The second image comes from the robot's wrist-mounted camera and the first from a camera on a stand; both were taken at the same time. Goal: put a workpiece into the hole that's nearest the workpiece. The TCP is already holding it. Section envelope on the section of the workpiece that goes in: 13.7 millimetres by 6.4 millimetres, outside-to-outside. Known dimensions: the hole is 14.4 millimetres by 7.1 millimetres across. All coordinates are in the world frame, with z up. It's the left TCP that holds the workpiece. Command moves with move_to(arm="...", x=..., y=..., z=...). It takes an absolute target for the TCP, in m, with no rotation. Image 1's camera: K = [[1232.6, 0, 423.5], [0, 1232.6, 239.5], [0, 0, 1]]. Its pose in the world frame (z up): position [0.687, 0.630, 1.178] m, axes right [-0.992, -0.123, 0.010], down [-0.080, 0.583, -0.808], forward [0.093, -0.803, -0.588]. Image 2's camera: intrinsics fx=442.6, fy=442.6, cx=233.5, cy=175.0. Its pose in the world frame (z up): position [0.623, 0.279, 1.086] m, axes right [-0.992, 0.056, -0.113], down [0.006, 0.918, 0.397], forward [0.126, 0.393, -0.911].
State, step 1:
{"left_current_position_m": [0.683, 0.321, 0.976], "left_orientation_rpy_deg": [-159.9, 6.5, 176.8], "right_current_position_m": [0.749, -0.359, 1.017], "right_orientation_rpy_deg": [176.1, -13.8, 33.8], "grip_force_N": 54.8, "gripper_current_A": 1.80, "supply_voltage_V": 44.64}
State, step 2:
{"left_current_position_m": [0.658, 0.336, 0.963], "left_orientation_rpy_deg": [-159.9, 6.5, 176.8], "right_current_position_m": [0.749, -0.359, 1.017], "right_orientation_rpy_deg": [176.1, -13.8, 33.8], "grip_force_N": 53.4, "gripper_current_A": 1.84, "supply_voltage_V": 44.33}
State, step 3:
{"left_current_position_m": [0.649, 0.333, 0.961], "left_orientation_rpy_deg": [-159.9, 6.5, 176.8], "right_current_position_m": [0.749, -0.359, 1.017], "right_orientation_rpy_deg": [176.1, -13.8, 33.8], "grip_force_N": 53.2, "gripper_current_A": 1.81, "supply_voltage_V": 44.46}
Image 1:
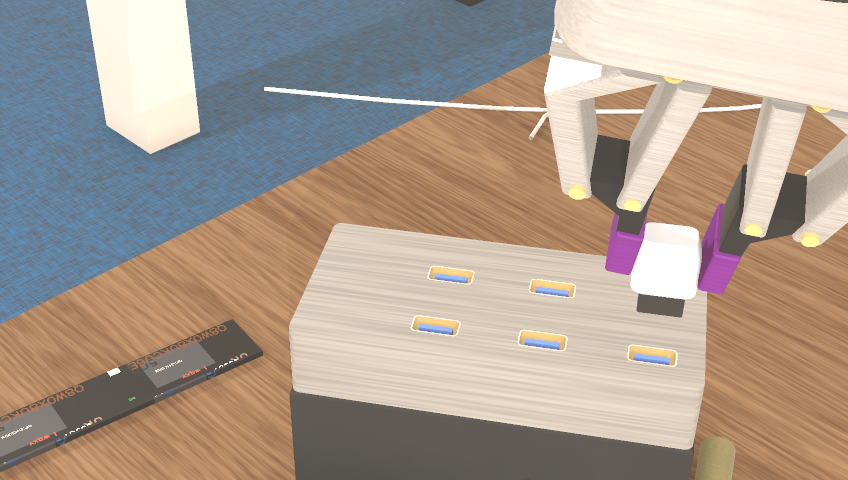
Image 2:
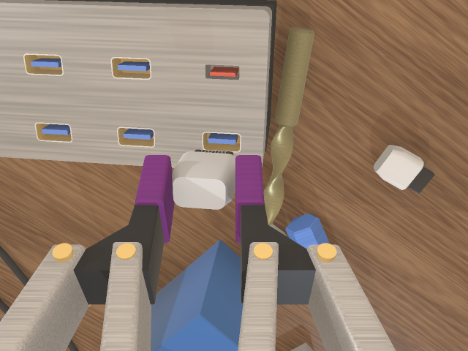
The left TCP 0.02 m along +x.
move_to(arm="left", x=0.669, y=0.333, z=0.961)
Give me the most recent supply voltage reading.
44.46 V
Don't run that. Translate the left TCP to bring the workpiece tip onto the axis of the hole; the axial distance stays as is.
move_to(arm="left", x=0.649, y=0.333, z=0.961)
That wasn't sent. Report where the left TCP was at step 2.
[0.658, 0.336, 0.963]
